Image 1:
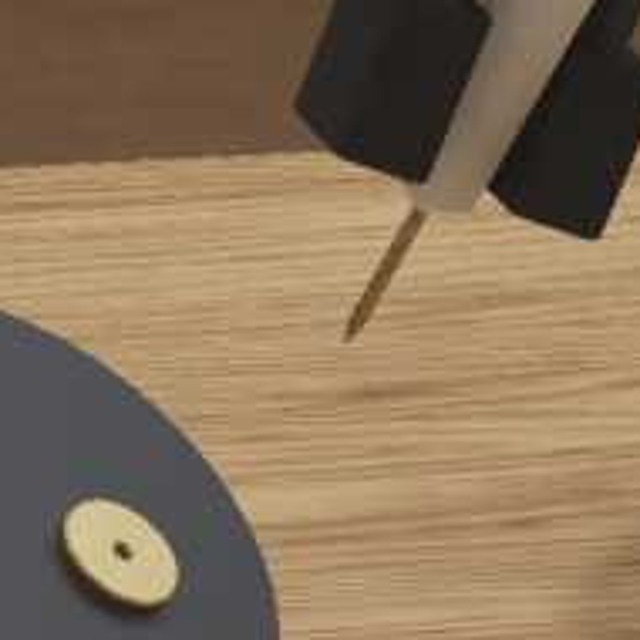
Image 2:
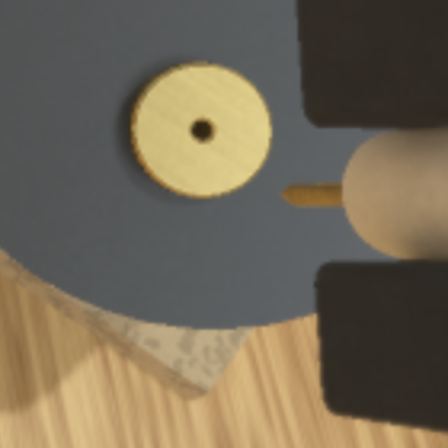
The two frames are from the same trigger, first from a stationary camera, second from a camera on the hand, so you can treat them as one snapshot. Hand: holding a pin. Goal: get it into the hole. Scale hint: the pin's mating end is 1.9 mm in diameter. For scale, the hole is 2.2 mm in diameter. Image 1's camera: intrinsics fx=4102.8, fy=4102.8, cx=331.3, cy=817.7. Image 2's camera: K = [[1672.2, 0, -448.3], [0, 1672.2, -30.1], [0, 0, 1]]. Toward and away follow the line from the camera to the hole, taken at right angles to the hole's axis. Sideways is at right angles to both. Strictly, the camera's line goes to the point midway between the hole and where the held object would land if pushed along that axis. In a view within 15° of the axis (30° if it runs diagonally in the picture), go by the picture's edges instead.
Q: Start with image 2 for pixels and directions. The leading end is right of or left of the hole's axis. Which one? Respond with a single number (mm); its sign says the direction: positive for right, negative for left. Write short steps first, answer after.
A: Leading end at (281, 194), hole at (202, 130)
Gap along the axis ≈ 41.3 mm
Pushed straight in, it lands at (172, 153)
Its miss has a component of 30.7 px left
Scale that way ≈ 9.39 px/mm
Offset = 30.7 / 9.39 = 3.3 mm
=> -3.3
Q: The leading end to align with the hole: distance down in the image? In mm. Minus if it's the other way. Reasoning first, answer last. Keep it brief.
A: Leading end at (281, 194), hole at (202, 130)
Gap along the axis ≈ 41.3 mm
Pushed straight in, it lands at (172, 153)
Its miss has a component of 23.2 px down in the image
Scale that way ≈ 9.02 px/mm
Offset = 23.2 / 9.02 = 2.6 mm
=> -2.6
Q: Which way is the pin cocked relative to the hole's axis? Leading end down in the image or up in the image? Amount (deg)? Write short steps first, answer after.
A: Leading end at (281, 194)
20 mm back along its center line: (396, 194)
If it were straight, that would be at (360, 224)
The difference has a component of 30.3 px up in the image
At about 13.4 px/mm, that's 30.3 / 13.4 = 2.3 mm
Its back end leans asin(2.3 / 20) = 7° that way, so its leading end points down in the image
=> 7° down
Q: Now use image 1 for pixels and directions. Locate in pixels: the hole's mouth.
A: (123, 550)
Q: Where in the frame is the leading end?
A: (344, 343)
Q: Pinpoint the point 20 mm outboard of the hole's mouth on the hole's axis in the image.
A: (216, 439)
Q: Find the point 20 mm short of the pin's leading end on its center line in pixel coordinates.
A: (428, 195)
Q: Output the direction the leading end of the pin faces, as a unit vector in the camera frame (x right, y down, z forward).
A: [-0.43, 0.70, 0.57]
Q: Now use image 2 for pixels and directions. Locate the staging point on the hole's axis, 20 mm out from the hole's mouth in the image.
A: (252, 145)
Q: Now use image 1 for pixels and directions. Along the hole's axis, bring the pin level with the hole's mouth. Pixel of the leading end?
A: (143, 579)
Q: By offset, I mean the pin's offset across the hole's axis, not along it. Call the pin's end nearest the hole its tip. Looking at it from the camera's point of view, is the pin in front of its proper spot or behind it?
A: front
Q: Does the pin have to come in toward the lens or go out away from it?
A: out
